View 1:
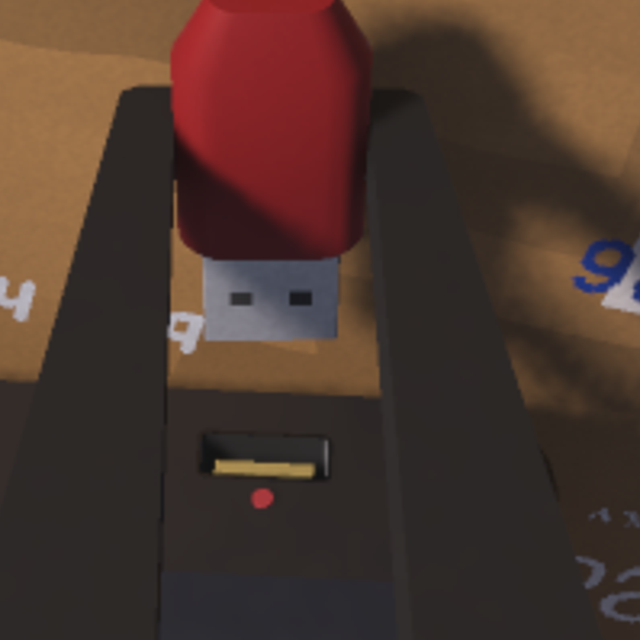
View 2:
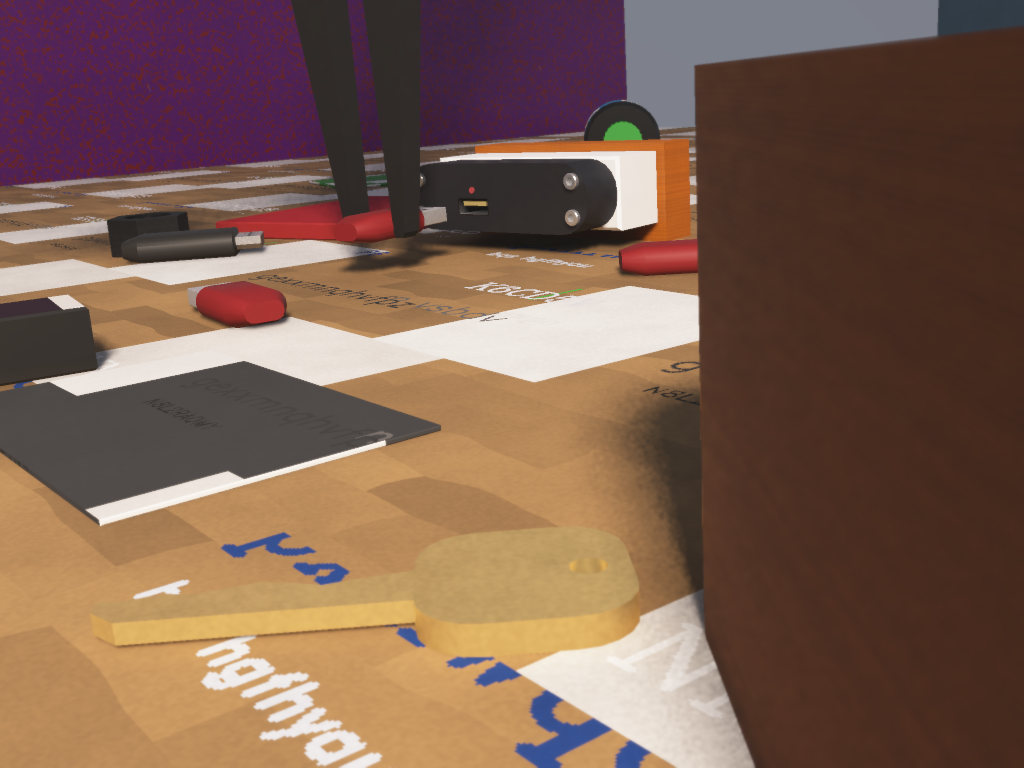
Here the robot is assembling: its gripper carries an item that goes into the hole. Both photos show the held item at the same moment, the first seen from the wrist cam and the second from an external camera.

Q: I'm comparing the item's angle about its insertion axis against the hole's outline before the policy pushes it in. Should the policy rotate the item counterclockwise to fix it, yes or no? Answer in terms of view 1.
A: No.
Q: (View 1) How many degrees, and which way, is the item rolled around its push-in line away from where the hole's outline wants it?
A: 3° counterclockwise.
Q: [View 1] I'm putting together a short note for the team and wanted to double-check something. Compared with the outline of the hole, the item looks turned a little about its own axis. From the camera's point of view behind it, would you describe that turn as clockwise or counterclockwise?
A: Counterclockwise
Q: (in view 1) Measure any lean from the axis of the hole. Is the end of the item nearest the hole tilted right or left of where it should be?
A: right
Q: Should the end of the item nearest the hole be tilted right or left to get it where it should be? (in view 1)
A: left
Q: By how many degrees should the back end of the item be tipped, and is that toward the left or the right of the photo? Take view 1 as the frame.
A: 2°, toward the right.
